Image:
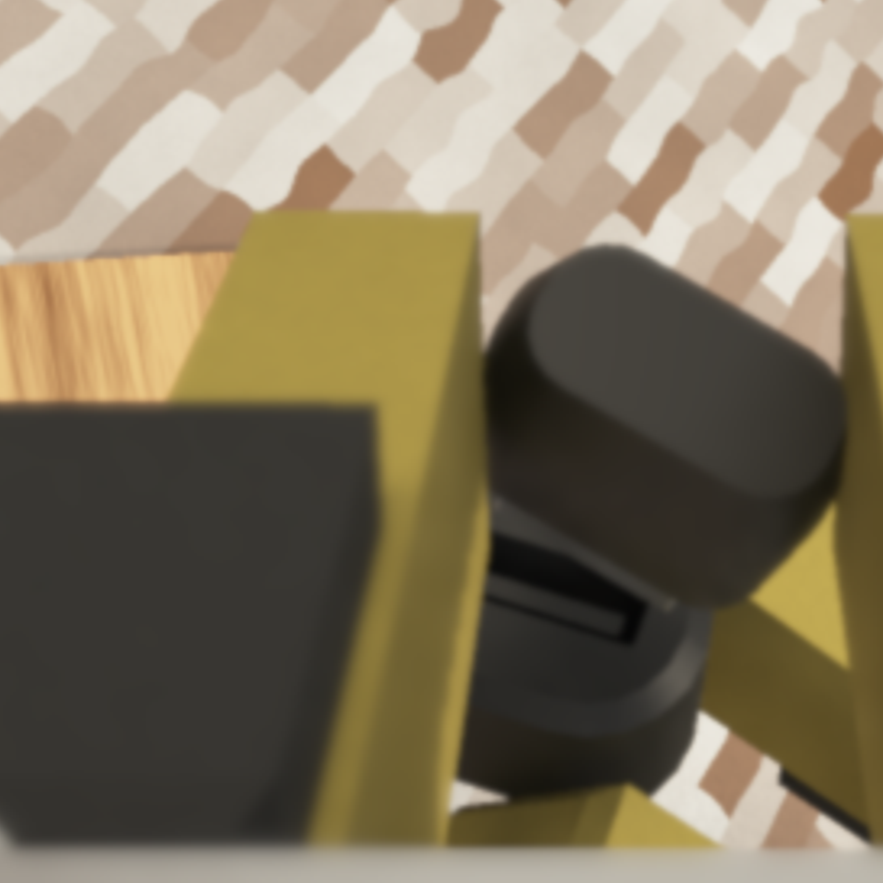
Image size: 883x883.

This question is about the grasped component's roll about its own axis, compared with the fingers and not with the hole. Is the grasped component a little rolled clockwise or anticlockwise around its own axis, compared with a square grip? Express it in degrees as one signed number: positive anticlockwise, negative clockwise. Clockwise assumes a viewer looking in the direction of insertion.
-29

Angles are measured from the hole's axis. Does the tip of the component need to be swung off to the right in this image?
Yes.

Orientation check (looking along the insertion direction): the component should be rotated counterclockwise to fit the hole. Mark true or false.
True

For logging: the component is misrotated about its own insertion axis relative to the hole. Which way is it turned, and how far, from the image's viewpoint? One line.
clockwise 9 degrees

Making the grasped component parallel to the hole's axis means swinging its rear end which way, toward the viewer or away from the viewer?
away

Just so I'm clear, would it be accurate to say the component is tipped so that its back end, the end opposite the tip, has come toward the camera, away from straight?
Yes

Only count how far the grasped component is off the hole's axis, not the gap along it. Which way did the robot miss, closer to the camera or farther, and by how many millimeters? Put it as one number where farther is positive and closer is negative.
-1 mm

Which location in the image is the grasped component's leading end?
[597, 529]

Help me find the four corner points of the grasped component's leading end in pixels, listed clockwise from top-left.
[530, 447], [702, 548], [666, 613], [492, 510]

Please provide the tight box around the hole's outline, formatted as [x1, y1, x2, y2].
[450, 525, 657, 648]

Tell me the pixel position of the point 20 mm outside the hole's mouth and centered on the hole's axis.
[554, 432]

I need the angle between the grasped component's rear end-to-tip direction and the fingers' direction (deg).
45°

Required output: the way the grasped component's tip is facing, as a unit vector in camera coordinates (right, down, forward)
[-0.18, 0.38, 0.91]

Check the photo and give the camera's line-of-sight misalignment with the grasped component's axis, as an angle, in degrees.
15°

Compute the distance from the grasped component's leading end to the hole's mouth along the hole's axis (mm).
10 mm

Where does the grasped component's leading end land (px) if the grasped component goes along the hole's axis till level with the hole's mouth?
[595, 598]
